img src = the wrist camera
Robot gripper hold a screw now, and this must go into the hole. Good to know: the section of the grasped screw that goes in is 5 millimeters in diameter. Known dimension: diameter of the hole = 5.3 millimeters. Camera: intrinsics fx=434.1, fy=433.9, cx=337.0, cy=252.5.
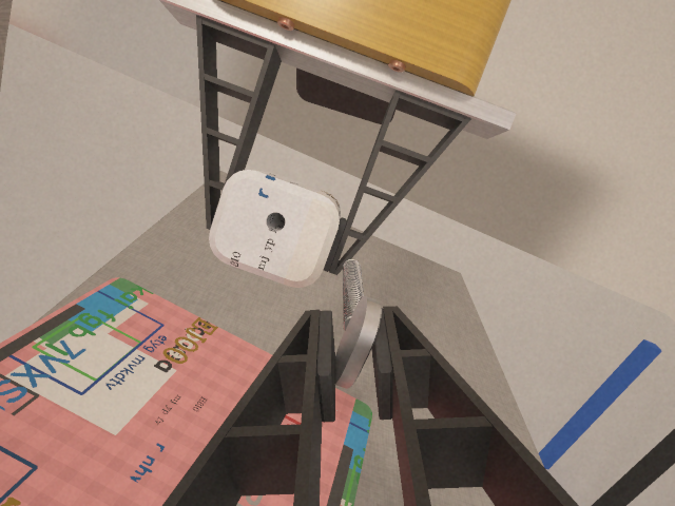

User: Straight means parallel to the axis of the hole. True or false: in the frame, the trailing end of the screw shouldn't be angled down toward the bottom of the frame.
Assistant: True
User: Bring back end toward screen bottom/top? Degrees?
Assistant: Toward screen top, 11°
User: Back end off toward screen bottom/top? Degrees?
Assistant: Toward screen bottom, 11°
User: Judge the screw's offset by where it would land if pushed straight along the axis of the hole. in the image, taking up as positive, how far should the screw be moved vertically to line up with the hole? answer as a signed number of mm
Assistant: +12 mm
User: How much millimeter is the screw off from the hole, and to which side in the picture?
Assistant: 21 mm to the right
